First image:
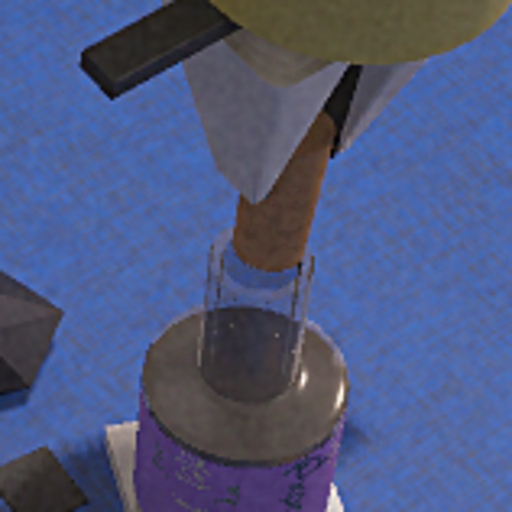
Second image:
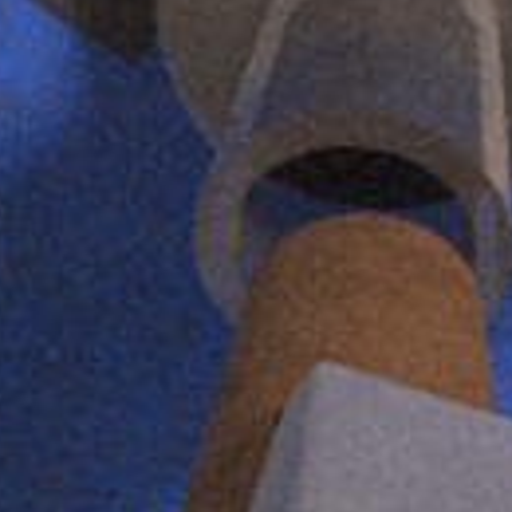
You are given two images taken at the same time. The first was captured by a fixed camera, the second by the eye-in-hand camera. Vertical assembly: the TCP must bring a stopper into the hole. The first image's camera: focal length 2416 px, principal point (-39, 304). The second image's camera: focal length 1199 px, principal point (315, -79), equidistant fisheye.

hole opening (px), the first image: (261, 260)
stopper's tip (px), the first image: (268, 245)
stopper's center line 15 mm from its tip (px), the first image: (277, 199)
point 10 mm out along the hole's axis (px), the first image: (265, 231)
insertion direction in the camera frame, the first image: [0.01, 0.64, 0.77]
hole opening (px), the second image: (352, 252)
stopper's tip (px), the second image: (363, 315)
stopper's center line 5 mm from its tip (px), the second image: (360, 354)
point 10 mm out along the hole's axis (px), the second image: (340, 332)
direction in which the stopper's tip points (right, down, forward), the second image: [0.08, -0.25, 0.96]
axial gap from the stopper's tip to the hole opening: 7 mm
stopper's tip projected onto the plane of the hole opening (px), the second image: (370, 262)
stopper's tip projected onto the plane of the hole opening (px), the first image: (265, 264)

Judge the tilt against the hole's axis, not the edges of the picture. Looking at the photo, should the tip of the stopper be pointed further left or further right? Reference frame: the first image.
It should be pointed further right.

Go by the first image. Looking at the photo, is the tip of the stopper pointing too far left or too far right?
It's pointing too far left.

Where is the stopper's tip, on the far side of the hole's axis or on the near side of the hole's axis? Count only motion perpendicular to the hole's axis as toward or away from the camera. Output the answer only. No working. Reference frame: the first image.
near side

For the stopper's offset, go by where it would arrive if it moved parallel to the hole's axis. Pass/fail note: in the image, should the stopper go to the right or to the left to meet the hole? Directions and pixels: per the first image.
To the left

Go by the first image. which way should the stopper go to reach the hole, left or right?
left

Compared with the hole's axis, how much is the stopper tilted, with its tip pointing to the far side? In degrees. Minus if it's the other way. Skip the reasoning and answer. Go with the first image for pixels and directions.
-3

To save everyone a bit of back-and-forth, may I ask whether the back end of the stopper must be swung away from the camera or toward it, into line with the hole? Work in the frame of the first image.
Toward
